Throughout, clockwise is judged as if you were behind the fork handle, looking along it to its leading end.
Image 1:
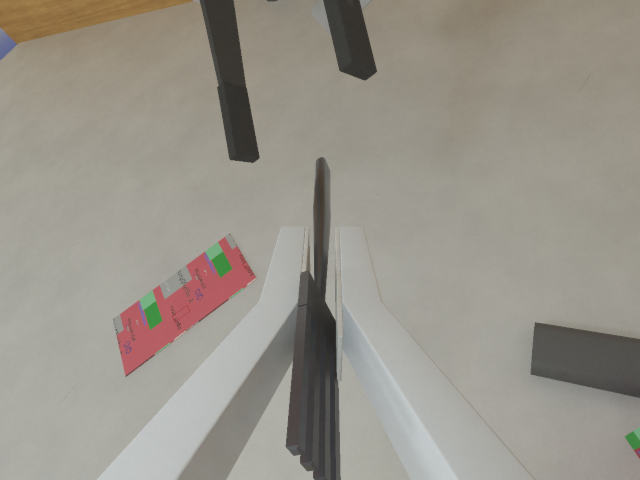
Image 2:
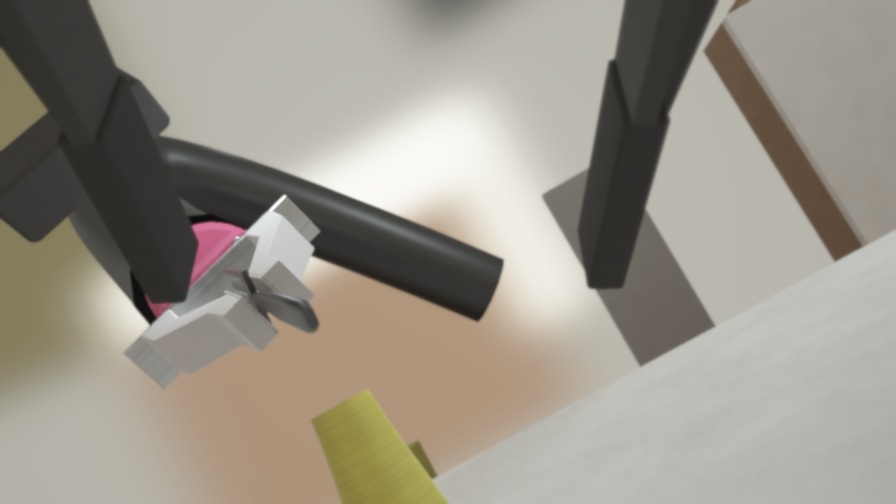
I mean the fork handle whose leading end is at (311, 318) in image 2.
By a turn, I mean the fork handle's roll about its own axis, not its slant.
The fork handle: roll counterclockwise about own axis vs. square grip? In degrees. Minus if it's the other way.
21
